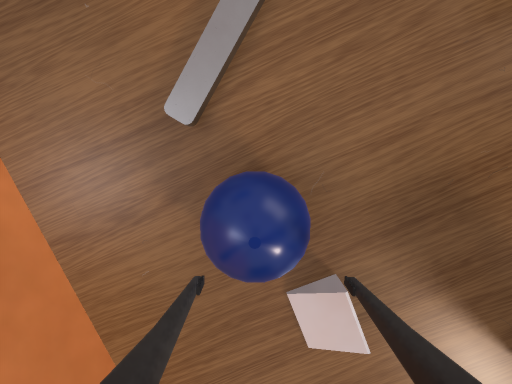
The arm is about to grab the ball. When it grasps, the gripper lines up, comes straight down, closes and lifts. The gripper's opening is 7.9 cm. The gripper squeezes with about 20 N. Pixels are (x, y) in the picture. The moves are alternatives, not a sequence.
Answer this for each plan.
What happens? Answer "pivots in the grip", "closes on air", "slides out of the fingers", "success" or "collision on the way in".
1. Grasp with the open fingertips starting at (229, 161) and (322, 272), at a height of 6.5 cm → slides out of the fingers
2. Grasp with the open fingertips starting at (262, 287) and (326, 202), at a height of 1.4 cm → slides out of the fingers
